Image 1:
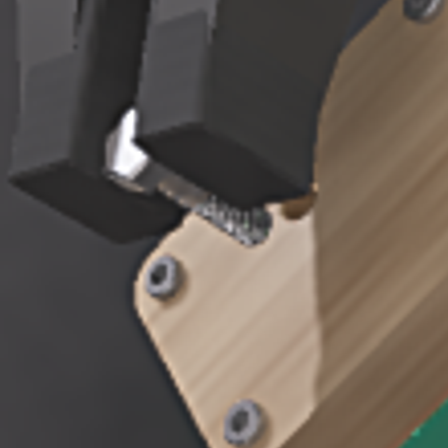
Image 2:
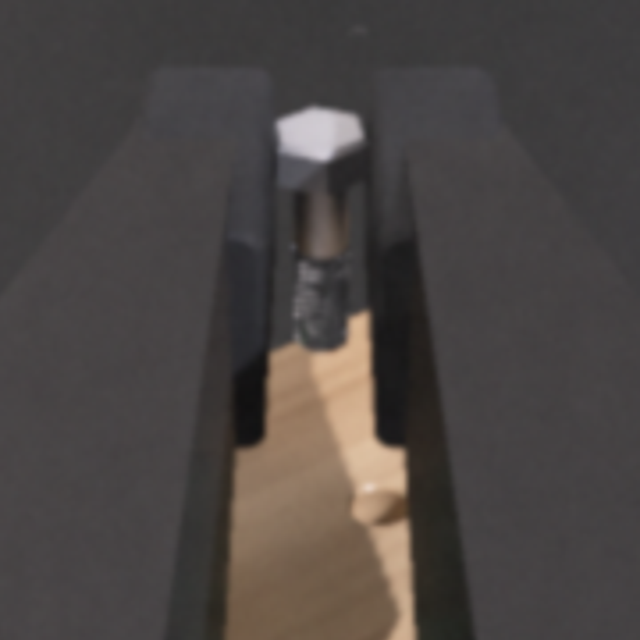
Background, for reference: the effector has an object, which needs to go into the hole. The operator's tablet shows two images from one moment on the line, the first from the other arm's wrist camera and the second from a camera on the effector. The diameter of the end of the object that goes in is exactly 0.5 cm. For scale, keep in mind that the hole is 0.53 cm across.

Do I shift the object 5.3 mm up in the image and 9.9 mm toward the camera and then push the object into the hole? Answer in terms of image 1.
Not yet. That move goes the wrong way. Move the object 5.3 mm up in the image and 9.9 mm away from the camera. Then slide it straight in.
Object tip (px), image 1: (257,228)
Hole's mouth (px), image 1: (297,199)
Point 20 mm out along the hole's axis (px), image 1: (184,127)
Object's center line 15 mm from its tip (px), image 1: (170,170)
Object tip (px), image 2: (322,339)
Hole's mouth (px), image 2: (380,504)
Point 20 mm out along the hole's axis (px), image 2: (385,321)
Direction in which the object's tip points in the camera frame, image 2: [0.01, 0.89, 0.46]
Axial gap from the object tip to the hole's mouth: 11.4 mm
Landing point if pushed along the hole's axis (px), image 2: (323,437)
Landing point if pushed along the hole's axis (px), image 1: (322,268)
